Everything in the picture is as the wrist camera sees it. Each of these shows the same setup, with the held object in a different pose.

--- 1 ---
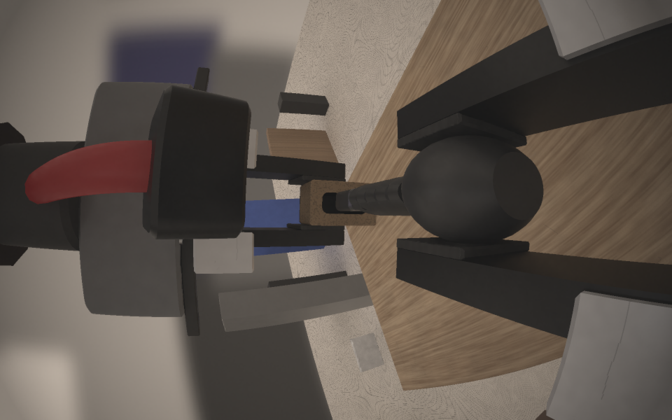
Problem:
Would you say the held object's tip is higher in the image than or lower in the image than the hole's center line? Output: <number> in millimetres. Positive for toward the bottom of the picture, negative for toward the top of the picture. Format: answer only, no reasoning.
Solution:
0.0

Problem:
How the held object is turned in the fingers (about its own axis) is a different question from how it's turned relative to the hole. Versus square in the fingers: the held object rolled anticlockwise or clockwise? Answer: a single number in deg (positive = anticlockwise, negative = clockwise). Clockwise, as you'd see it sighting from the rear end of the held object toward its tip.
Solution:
0
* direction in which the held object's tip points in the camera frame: [-0.32, 0.01, 0.95]

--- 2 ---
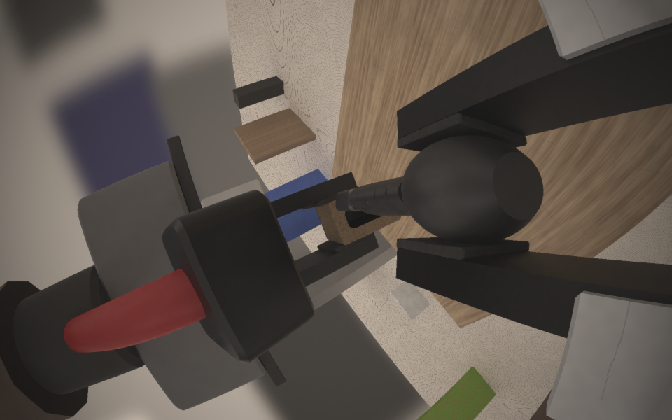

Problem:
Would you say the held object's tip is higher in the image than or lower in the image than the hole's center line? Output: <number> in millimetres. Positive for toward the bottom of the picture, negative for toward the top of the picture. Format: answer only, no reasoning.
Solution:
-4.3

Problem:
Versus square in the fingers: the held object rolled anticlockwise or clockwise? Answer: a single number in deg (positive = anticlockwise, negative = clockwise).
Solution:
0
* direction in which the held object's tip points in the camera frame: [-0.32, 0.01, 0.95]

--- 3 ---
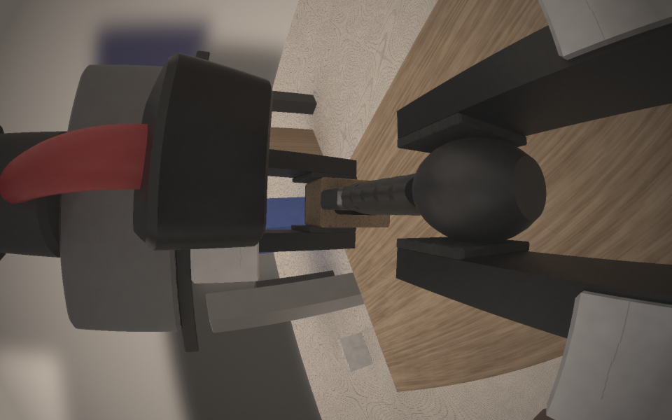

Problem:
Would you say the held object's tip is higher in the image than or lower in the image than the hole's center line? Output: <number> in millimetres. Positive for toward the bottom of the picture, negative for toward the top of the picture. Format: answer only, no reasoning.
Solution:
-1.7

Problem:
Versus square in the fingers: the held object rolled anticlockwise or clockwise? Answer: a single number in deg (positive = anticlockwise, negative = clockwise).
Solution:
0
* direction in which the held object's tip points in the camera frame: [-0.46, 0.01, 0.89]

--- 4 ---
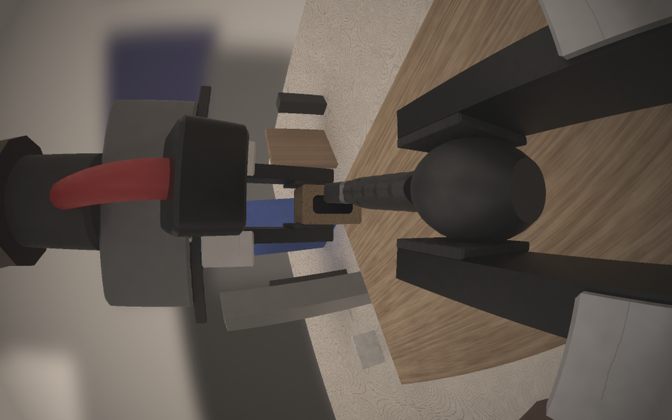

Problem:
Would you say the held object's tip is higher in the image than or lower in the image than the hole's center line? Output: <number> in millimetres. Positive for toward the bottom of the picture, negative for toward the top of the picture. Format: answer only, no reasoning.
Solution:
-4.0

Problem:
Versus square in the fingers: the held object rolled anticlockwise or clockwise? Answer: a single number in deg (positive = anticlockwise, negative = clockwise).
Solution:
0
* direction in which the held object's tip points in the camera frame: [-0.43, -0.04, 0.90]

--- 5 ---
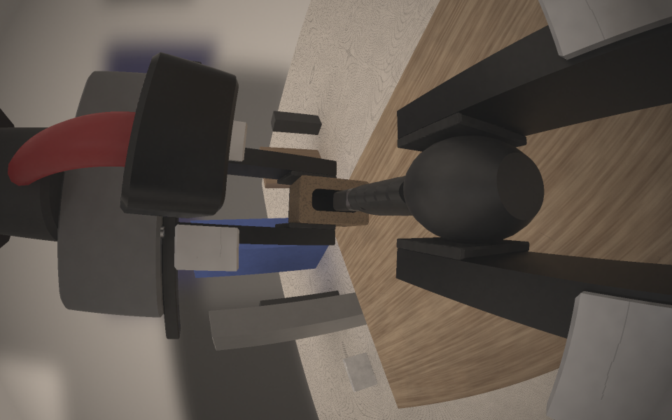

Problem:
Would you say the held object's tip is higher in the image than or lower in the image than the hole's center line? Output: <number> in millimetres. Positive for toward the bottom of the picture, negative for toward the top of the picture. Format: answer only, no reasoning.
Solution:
+2.9

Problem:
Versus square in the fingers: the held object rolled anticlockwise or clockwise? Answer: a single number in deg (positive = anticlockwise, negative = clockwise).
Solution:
0
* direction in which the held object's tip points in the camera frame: [-0.34, 0.01, 0.94]

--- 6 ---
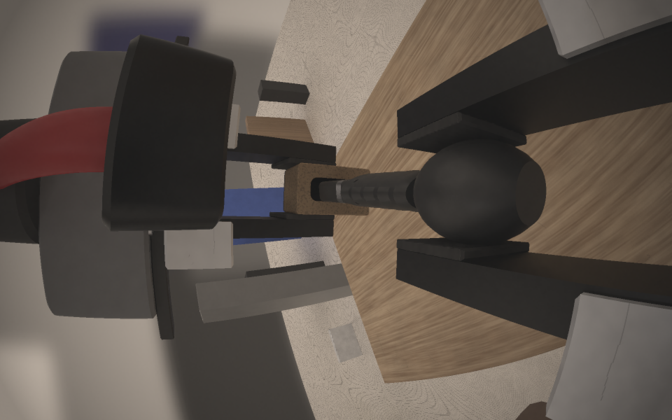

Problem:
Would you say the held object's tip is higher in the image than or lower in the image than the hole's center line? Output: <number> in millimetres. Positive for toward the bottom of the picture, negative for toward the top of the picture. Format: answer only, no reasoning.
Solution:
-0.1

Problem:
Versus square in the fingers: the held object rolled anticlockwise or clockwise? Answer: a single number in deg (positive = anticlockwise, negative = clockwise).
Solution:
+9
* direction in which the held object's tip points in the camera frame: [-0.47, -0.07, 0.88]
